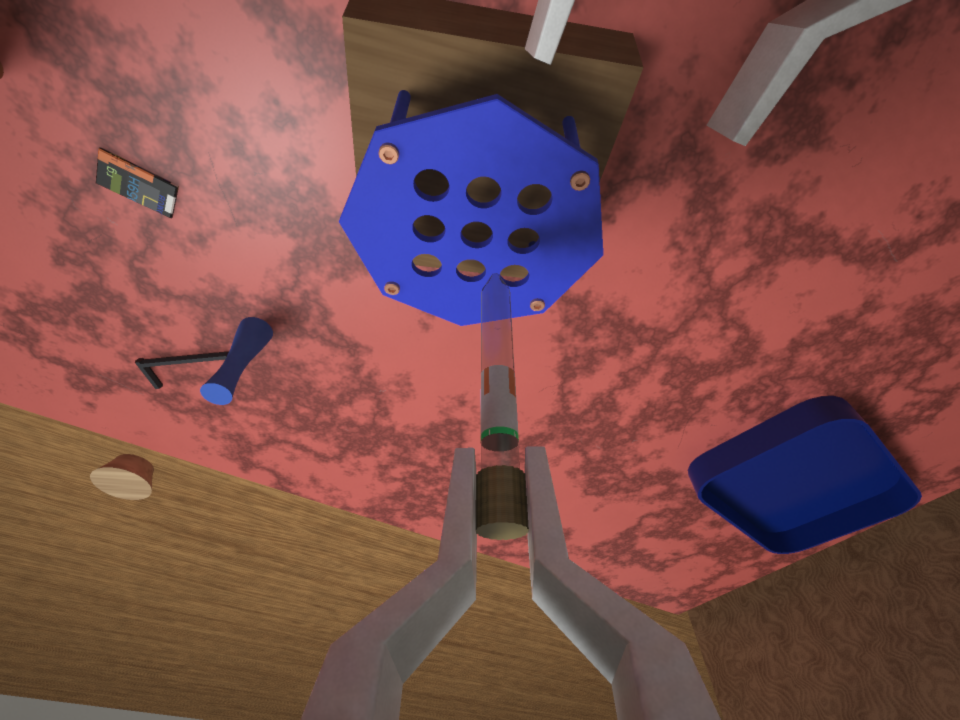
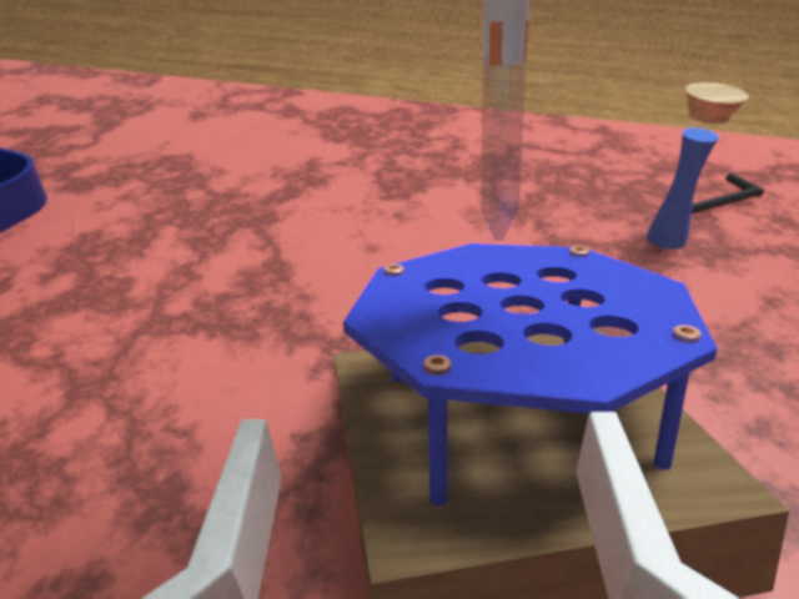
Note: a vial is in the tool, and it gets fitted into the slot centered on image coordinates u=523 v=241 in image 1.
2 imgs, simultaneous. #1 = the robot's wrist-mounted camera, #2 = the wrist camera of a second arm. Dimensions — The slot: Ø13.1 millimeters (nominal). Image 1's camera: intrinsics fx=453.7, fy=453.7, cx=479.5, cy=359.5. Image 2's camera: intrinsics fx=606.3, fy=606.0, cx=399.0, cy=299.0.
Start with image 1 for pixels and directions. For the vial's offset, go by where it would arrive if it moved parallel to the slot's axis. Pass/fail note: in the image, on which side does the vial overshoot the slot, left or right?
Left
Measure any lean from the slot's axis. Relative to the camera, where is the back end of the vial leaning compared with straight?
Toward the camera
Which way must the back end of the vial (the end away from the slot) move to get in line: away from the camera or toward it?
Away from the camera
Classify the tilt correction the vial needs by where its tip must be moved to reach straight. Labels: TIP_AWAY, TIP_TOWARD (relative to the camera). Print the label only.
TIP_TOWARD
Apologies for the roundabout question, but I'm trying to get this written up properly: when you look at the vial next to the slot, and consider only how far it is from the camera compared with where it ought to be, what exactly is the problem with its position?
It's too close to the camera
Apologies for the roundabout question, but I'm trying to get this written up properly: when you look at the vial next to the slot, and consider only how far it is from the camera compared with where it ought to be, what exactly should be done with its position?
Move it farther from the camera
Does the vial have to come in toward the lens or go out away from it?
out
